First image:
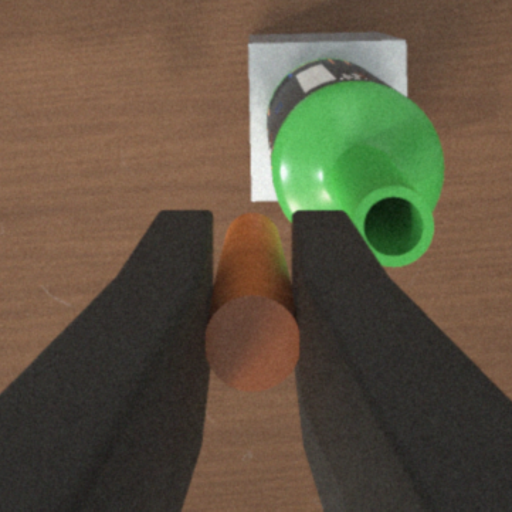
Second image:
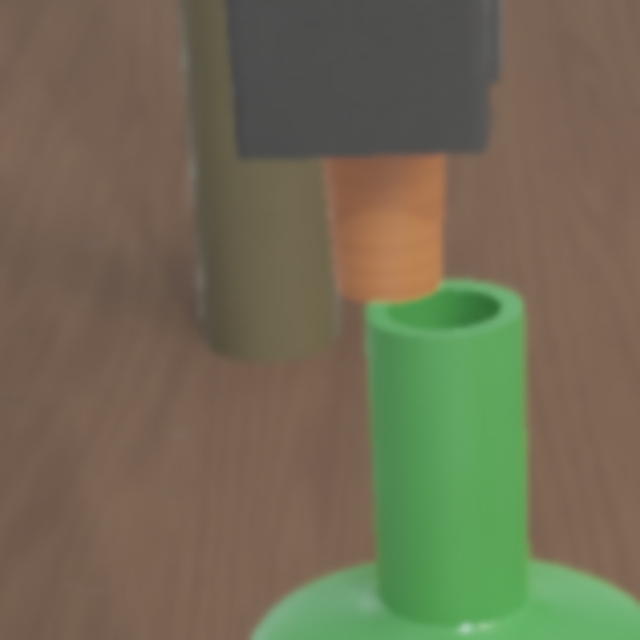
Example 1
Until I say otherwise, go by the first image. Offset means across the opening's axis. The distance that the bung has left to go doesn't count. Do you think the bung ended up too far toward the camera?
Yes
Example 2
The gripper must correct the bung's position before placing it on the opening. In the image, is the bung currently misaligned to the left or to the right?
To the left
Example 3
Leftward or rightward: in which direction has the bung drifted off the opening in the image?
Leftward
